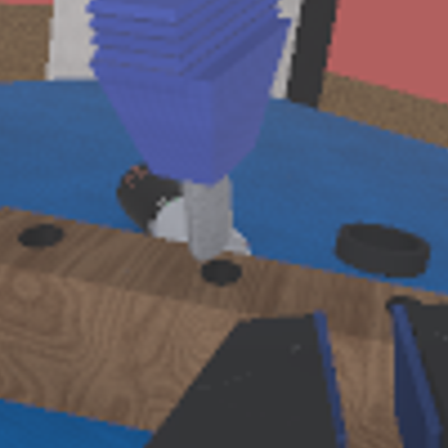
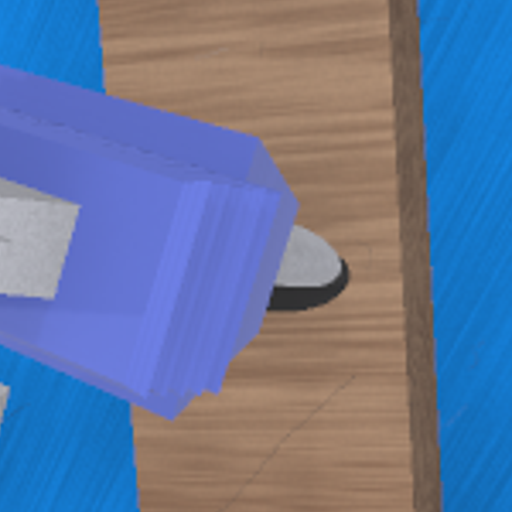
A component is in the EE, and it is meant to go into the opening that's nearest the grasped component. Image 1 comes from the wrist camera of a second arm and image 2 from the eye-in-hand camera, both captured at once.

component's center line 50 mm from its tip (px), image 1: (193, 47)
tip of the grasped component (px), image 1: (211, 248)
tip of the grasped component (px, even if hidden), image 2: (299, 254)
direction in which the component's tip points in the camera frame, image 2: [0.66, 0.00, 0.75]
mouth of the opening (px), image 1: (221, 272)
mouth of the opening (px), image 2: (280, 277)

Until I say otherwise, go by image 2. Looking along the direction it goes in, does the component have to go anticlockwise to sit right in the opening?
Yes

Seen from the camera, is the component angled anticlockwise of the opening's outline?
No
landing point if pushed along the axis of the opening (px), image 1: (209, 264)
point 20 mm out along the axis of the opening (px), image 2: (246, 299)
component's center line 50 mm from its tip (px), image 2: (82, 232)
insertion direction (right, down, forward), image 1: [-0.15, 0.93, 0.34]

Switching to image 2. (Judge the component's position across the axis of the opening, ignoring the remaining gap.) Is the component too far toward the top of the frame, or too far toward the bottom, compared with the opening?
Too far toward the top

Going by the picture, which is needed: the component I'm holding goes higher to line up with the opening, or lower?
lower
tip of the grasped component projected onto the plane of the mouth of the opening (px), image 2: (305, 250)

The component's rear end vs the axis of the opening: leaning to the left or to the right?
left

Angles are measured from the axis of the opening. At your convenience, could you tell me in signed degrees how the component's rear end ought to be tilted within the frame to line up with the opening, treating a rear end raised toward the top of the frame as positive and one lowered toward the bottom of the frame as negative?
-9°

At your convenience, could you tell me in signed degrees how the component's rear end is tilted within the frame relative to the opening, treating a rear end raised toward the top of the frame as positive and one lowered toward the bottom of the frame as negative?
+9°
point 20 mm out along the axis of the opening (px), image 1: (235, 190)
